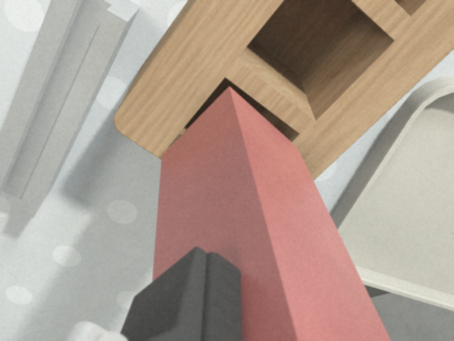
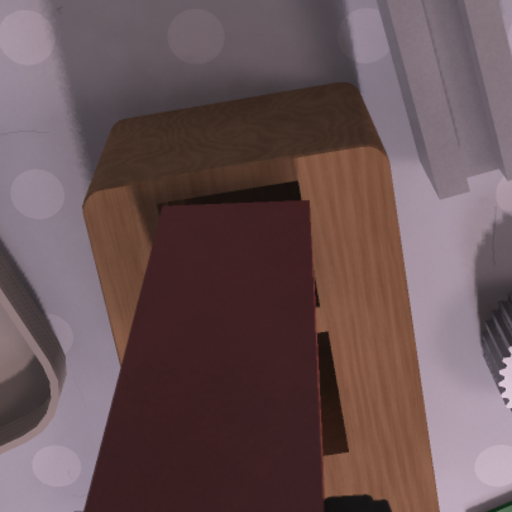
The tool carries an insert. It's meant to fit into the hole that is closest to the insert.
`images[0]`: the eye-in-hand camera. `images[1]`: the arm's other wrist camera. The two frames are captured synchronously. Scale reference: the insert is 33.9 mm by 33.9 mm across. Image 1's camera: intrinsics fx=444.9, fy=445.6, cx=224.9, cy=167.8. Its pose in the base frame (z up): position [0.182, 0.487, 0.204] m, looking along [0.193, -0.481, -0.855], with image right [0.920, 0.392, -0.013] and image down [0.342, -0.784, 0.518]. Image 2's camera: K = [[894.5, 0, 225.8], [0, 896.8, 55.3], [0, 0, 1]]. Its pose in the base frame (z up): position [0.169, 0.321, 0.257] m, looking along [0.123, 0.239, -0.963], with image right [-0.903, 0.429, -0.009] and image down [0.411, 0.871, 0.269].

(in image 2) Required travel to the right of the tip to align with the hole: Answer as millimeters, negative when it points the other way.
0
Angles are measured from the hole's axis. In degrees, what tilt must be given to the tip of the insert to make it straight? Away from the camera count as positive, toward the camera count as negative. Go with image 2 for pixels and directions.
+5°
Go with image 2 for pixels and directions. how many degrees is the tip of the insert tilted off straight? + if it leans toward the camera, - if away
+5°
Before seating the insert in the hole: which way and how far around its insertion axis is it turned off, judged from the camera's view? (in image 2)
clockwise 6°
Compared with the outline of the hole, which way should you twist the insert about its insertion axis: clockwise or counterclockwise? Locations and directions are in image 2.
Twist it counterclockwise.
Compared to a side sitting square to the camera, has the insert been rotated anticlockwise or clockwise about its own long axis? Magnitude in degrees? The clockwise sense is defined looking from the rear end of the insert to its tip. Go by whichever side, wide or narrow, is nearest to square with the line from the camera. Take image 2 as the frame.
anticlockwise, 9°
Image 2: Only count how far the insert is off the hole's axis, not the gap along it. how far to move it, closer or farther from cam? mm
farther, 1 mm
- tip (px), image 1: (230, 151)
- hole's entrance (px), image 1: (233, 140)
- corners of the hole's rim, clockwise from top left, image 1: (225, 76), (300, 133), (239, 195), (167, 147)
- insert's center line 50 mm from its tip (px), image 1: (248, 243)
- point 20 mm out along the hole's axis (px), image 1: (233, 169)
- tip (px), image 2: (241, 266)
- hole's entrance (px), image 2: (239, 256)
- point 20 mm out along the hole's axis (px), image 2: (240, 299)
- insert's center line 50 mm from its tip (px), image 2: (227, 421)
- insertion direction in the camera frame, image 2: [0.01, -0.27, 0.96]
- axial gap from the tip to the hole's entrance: 7 mm
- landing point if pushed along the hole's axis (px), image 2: (241, 252)
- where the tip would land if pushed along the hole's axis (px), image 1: (230, 141)
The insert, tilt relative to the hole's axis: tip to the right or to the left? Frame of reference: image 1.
left
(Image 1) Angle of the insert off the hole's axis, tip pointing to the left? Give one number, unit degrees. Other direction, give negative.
6
